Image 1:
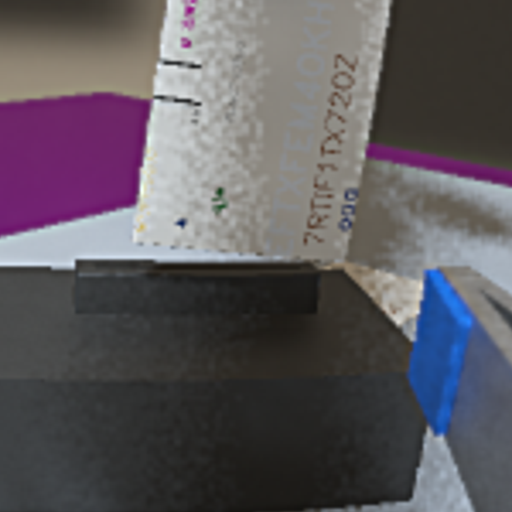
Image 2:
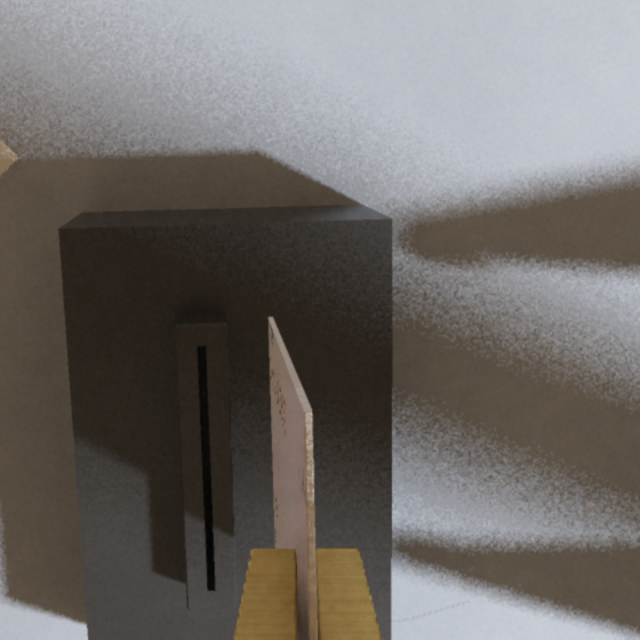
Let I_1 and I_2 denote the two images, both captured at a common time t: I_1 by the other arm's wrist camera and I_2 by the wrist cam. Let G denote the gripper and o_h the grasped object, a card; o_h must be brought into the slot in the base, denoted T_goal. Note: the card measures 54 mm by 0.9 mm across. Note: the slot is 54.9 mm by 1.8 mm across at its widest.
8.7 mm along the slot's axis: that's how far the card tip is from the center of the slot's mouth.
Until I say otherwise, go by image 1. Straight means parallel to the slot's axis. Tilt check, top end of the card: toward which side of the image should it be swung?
Left
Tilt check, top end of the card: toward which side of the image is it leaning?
Right
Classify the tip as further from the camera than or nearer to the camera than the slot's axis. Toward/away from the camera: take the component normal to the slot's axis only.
Nearer
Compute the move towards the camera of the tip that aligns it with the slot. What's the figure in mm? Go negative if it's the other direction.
-11.9
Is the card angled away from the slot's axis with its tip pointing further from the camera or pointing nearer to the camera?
Nearer
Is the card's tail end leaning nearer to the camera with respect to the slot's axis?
No
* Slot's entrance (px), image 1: [199, 267]
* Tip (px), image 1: [240, 253]
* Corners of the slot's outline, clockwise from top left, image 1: [95, 264], [297, 265], [299, 268], [95, 267]
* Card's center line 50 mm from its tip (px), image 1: [274, 49]
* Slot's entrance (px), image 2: [206, 471]
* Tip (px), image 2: [274, 449]
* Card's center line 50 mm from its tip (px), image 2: [291, 538]
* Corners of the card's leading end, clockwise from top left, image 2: [268, 323], [272, 323], [280, 571], [275, 572]
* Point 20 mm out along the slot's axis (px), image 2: [206, 511]
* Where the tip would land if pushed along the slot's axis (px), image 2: [271, 435]
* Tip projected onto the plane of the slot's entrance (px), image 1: [237, 286]
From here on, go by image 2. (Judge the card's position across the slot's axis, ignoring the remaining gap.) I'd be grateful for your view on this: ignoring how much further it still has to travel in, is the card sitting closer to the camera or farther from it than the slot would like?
closer
